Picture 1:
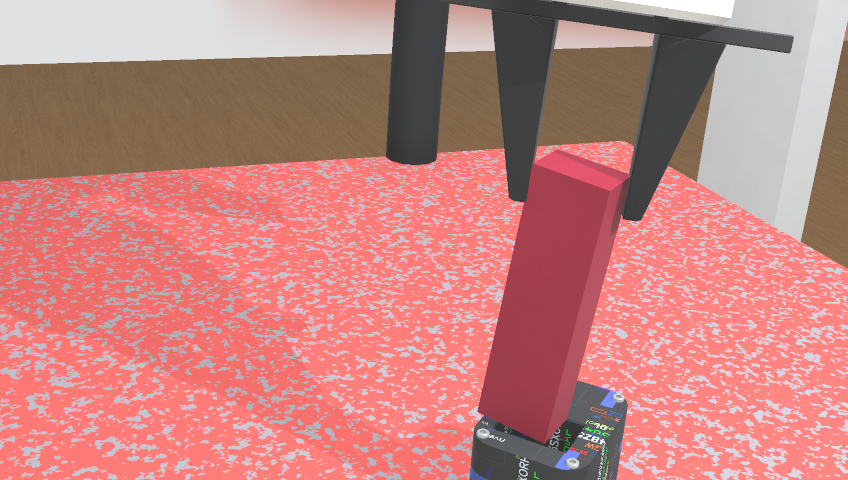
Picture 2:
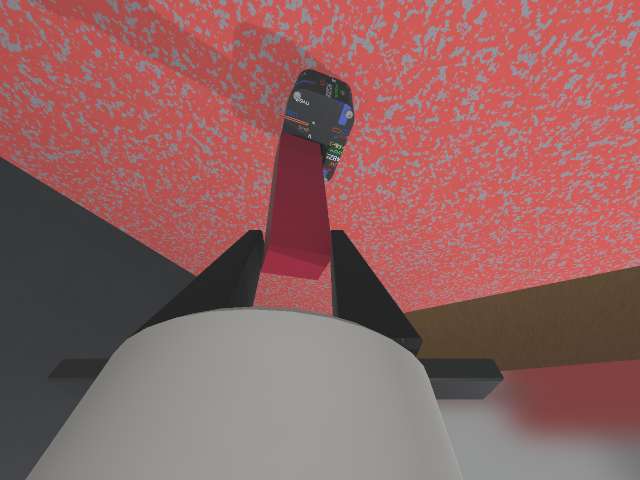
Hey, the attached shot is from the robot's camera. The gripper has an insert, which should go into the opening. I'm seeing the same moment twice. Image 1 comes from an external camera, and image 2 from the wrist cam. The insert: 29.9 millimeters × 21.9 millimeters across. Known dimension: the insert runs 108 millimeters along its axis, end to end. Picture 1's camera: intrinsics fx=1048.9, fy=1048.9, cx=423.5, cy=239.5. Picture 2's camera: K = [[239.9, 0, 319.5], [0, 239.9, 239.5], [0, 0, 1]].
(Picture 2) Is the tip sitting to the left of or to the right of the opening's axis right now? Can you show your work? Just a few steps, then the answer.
Tip at [297, 151], opening at [306, 153]
Gap along the axis ≈ 2.0 mm
Pushed straight in, it lands at [297, 149]
Its miss has a component of 10.2 px to the left
Scale that way ≈ 1.29 px/mm
Offset = 10.2 / 1.29 = 7.9 mm
Answer: Left

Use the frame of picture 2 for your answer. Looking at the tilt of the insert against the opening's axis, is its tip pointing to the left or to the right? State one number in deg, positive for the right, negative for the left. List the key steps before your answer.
Tip at [297, 151]
50 mm back along its center line: [296, 190]
If it were straight, that would be at [287, 188]
The difference has a component of 9.2 px to the right
At about 1.59 px/mm, that's 9.2 / 1.59 = 5.8 mm
Its back end leans asin(5.8 / 50) = 7° that way, so its tip points to the left
Answer: -7

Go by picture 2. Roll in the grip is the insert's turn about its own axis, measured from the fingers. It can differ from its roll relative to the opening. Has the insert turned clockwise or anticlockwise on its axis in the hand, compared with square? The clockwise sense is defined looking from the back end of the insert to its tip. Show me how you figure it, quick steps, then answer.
Across its tip, its midline runs from [277, 145] to [315, 156]
Square in the fingers, that would run from [277, 151] to [316, 150]
So it's rolled about 20° clockwise
Answer: Clockwise

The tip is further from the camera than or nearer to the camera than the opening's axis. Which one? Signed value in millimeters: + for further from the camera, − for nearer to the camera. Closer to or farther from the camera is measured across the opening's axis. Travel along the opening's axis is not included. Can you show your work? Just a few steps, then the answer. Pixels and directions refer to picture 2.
Picture 2: tip at [297, 151], opening at [306, 153]
Picture 1: tip at [522, 415], opening at [539, 426]
Let g be the gap along the axis, d the offset away from picture 2's camera, and s the offset to the right in picture 2
s ≈ -7.9 mm
In picture 2 it looks -0.3 mm out along the axis: 0.47 g + 0.88 d + 0.04 s = -0.3
In picture 1 it looks 3.3 mm out along the axis: 0.85 g - 0.51 d - 0.14 s = 3.3
Solving: g = 2.0 mm, d = -1.0 mm
Answer: -1.0

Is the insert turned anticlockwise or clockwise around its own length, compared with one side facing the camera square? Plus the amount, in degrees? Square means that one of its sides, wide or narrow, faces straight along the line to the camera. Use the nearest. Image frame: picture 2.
Clockwise, 15°
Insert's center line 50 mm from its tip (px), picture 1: [548, 308]
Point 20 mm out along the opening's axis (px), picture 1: [544, 382]
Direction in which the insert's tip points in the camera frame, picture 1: [-0.16, 0.89, 0.43]
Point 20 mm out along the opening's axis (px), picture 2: [304, 166]
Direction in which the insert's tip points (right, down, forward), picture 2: [-0.06, -0.75, 0.66]
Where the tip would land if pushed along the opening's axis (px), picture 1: [521, 419]

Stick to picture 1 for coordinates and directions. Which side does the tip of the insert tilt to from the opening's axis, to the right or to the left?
Left

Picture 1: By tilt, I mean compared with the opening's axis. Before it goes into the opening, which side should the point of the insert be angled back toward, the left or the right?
It should be angled back toward the right.

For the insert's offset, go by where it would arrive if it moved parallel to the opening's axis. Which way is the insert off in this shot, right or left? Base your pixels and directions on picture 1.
It's off to the left.
